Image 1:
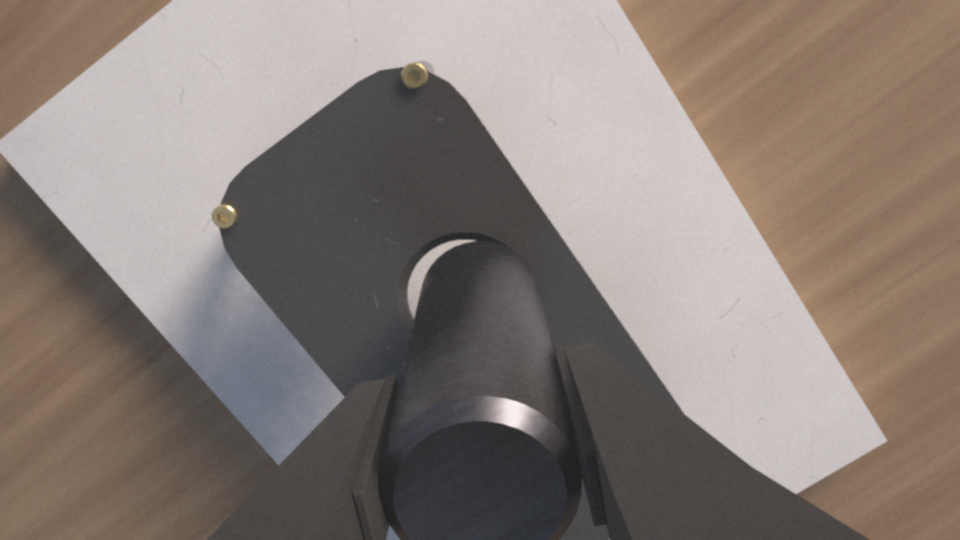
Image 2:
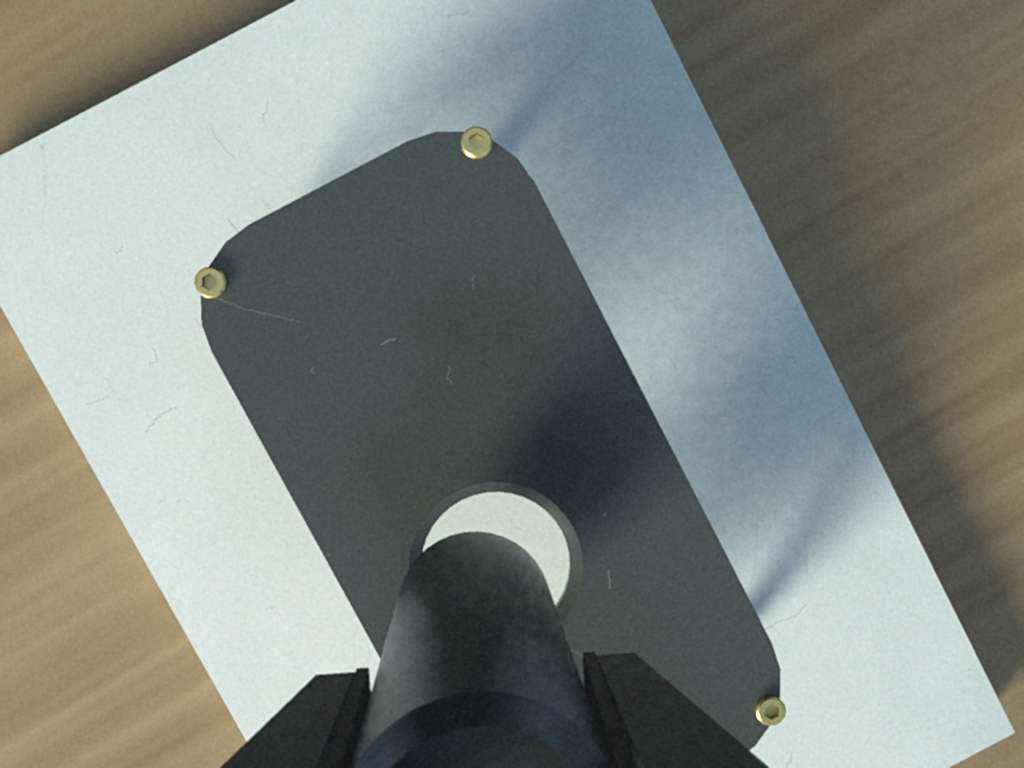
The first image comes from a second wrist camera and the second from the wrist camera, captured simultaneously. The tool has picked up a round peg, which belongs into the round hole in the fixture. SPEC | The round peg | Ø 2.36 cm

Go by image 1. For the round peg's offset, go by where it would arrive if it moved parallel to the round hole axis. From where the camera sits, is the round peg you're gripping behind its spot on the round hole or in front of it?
In front
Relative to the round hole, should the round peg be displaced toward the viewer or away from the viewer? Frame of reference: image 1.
Away from the viewer
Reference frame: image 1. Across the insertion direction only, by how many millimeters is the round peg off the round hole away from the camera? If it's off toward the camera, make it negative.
-3.5 mm
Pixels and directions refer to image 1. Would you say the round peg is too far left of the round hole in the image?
No
